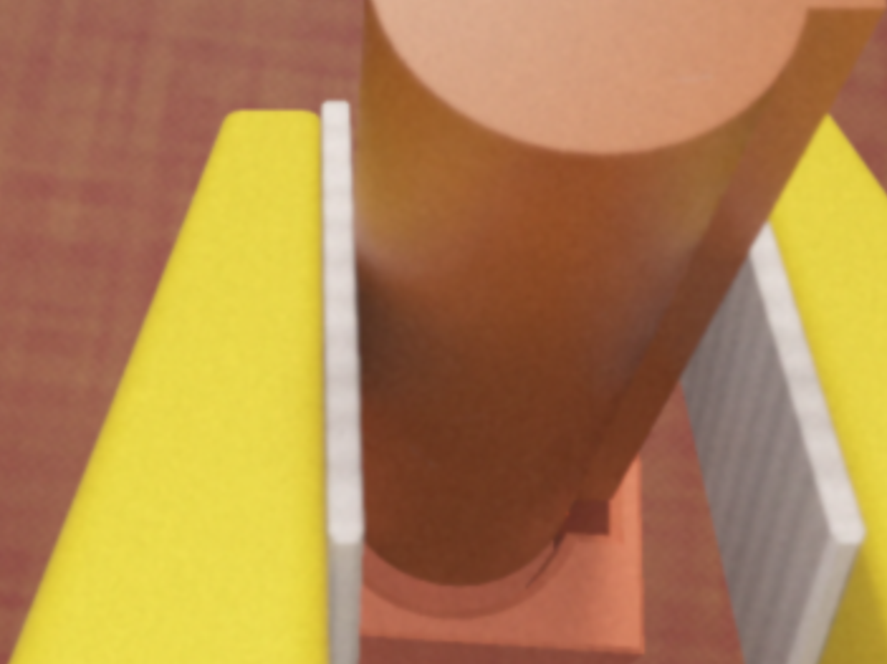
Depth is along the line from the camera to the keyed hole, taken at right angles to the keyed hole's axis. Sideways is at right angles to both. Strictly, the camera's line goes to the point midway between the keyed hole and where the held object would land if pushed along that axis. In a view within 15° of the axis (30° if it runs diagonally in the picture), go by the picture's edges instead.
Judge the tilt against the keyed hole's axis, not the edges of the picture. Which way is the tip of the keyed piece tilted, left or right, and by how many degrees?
Right, 3.1 degrees
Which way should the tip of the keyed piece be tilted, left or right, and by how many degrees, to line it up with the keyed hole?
Left, 3.1 degrees
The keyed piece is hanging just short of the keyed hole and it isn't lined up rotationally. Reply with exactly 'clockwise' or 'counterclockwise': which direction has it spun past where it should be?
counterclockwise
